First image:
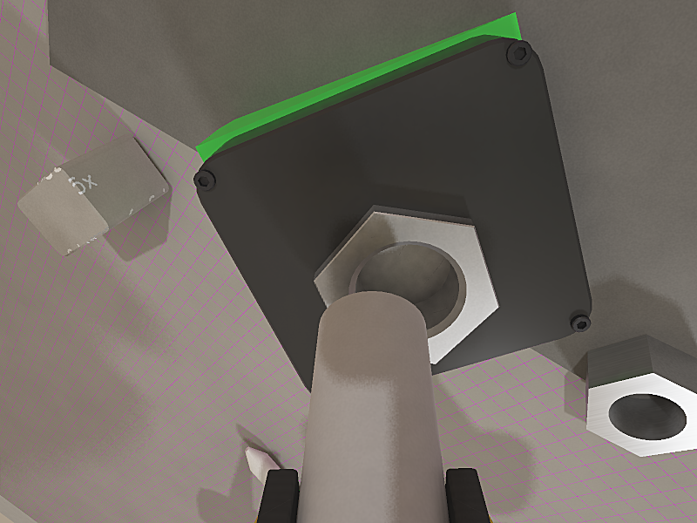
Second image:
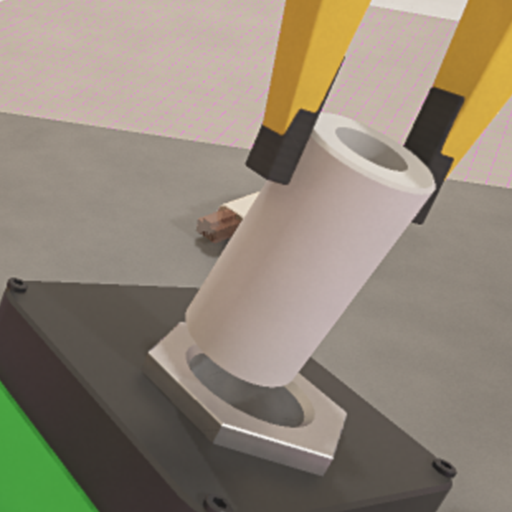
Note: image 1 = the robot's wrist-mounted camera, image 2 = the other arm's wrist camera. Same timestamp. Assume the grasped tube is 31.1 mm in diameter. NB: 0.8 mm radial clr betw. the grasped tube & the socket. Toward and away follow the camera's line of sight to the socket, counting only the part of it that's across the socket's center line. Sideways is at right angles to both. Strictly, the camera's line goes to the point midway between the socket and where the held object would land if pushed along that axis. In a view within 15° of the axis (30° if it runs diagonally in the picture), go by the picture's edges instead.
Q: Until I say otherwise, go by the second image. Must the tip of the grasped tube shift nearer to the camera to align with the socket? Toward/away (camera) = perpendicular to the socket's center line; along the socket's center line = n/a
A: no
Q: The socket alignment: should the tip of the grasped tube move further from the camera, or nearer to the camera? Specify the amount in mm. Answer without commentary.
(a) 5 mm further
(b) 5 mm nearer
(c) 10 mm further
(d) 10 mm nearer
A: c
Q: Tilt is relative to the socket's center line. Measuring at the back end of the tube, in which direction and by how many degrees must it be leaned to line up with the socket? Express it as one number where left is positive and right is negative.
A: +6°
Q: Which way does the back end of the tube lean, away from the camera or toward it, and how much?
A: Toward the camera, 10 degrees.
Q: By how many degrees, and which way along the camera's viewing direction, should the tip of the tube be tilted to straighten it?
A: 10° toward the camera
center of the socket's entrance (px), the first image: [407, 294]
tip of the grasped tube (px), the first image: [372, 330]
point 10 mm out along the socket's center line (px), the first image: [410, 312]
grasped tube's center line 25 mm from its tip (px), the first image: [372, 404]
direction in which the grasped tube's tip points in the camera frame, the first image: [0.03, -0.62, 0.78]
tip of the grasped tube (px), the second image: [240, 340]
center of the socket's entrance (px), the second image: [249, 382]
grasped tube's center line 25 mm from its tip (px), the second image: [289, 268]
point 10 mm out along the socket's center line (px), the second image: [265, 352]
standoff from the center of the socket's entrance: 14 mm
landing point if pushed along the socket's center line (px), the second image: [219, 383]
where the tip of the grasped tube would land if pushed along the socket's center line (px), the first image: [371, 305]
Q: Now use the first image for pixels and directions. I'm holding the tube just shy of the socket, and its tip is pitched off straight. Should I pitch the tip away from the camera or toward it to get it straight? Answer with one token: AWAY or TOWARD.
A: AWAY
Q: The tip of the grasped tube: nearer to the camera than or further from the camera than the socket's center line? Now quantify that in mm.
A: 3 mm further
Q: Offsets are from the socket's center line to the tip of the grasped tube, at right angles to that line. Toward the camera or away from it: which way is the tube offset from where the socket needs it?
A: Away
